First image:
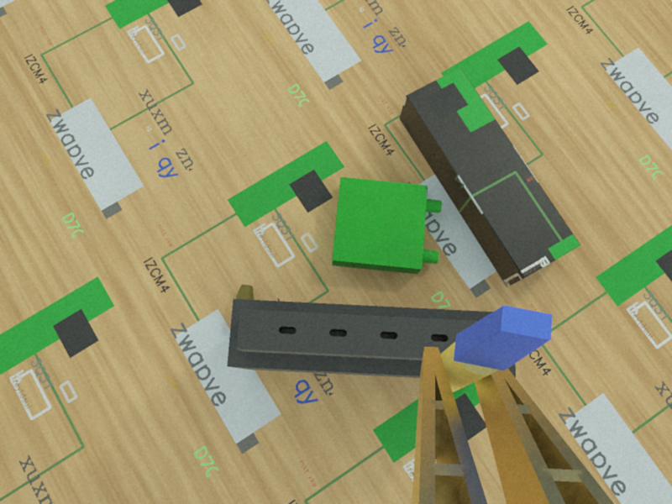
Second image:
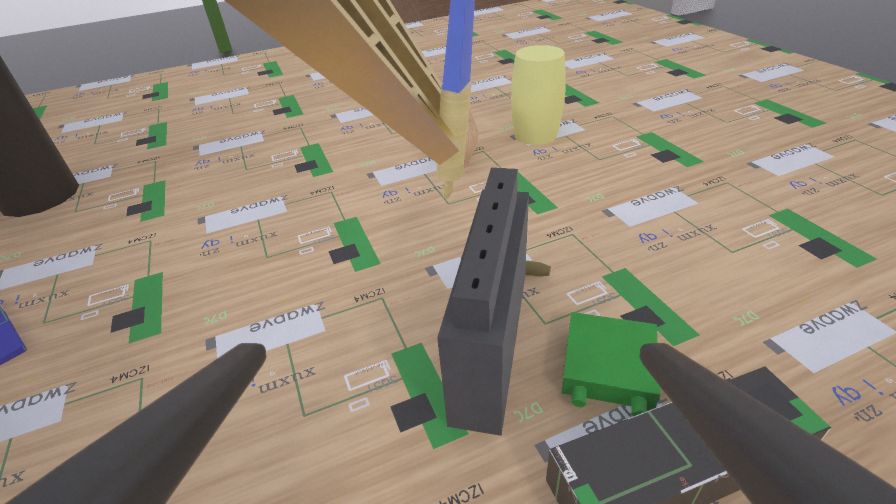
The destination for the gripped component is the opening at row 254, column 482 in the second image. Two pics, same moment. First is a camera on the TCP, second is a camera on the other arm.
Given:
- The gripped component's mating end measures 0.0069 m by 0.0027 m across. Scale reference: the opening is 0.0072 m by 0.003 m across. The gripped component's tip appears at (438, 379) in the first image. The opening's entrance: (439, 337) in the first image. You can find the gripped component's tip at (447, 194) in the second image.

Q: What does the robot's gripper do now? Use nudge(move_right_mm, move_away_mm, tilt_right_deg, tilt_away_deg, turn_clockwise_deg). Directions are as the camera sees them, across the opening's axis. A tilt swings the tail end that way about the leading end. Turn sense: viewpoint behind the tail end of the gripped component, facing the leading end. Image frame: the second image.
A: nudge(15.0, -9.2, -7, 2, -8)
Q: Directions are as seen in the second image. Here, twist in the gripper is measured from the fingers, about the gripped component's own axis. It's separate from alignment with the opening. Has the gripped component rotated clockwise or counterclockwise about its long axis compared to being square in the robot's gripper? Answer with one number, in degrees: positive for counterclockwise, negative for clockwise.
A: -8.1
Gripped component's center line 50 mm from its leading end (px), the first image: (478, 353)
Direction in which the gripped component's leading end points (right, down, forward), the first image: [-0.04, 0.35, 0.94]
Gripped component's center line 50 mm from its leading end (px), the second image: (455, 90)
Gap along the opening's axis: 28.6 mm
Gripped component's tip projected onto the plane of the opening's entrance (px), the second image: (451, 243)
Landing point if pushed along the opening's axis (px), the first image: (424, 379)
